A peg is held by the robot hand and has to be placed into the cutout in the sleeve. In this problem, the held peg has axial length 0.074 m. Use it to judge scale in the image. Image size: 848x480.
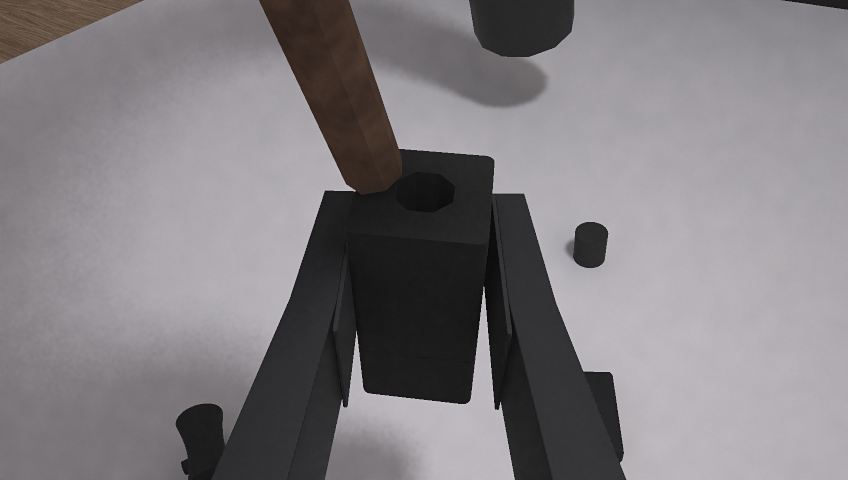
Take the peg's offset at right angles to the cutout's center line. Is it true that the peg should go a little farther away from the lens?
No

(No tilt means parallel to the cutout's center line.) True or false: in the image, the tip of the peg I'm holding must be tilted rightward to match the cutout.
False

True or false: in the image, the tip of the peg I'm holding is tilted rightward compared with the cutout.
True

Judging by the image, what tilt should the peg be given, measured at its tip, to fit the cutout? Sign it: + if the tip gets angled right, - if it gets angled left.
-12°

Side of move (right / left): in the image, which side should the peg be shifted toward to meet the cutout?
Right

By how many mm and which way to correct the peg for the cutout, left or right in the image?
8.9 mm right

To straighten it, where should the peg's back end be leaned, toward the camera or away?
It should be leaned away from the camera.

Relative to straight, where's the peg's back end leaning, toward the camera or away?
It's leaning toward the camera.

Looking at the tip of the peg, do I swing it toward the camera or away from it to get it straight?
Toward
